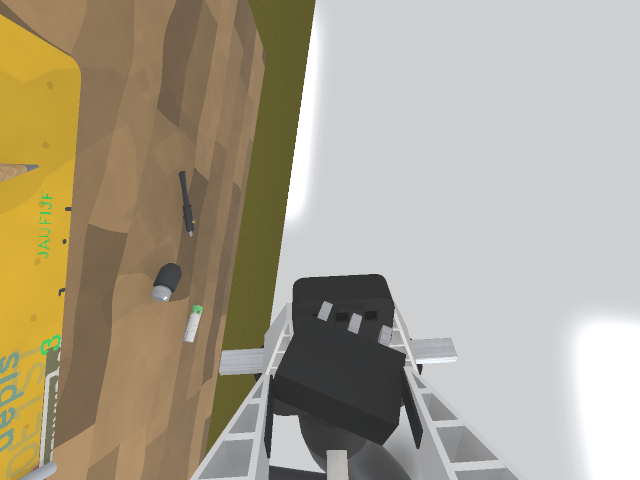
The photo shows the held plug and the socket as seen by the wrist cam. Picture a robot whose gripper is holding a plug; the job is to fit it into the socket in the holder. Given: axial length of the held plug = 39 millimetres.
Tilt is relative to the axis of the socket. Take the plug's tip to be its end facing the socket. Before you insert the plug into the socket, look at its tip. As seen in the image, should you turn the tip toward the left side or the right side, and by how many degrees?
The left side, 19.1 degrees

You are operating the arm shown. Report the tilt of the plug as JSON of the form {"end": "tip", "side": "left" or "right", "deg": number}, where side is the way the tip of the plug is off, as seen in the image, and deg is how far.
{"end": "tip", "side": "right", "deg": 19.1}

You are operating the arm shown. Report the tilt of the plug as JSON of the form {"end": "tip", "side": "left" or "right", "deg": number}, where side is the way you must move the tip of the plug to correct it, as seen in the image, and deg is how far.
{"end": "tip", "side": "left", "deg": 19.1}

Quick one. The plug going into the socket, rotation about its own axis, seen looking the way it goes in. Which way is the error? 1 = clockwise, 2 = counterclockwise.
1

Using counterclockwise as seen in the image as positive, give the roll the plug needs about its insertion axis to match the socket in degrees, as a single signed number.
16.4

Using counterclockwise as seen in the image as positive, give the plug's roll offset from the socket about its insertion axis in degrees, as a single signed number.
-16.4

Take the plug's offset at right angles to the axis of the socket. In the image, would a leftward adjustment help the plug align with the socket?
Yes

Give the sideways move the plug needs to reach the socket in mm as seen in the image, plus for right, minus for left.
-6 mm

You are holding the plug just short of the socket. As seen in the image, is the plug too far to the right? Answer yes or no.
Yes

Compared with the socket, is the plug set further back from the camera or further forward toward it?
Further forward

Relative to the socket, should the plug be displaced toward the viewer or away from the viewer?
Away from the viewer

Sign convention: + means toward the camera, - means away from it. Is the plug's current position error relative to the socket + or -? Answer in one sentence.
The error is +.

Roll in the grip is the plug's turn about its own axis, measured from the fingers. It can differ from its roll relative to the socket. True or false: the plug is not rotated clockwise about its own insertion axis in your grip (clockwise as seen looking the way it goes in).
False
